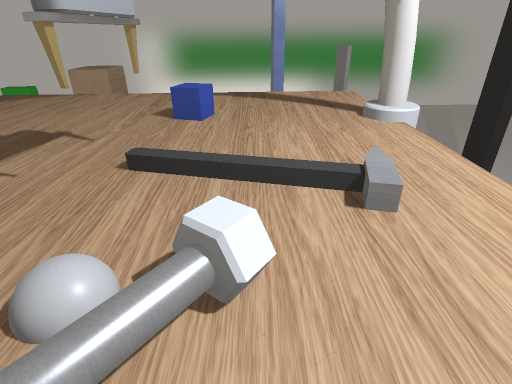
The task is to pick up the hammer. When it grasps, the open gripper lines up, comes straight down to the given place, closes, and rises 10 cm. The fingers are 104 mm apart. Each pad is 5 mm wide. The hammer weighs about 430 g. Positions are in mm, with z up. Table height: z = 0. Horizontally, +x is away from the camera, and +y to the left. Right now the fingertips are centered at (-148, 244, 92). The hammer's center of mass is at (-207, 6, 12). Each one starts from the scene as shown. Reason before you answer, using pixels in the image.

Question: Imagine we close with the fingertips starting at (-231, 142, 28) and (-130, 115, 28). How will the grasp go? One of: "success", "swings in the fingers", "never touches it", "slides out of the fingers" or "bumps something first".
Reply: Open fingertips: (203, 172) and (241, 136)
Their height above the table: 28 mm
Way in: clear.
Between the pads: nothing. They close 10 mm short of it.
Answer: never touches it

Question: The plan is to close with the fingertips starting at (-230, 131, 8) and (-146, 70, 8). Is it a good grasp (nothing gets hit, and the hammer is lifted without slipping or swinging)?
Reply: Open fingertips: (219, 192) and (282, 157)
Their height above the table: 8 mm
Way in: clear.
The fingers overlap it by 10 mm from their tips.
Width at the pads: 26 mm
Once gripped, the pads press on it about 25° from head-on.
Weight: about 430 g
Center of mass: (356, 176), 92 mm horizontally from the middle of where it's gripped
That's more twist than the pads can resist.
Answer: No.
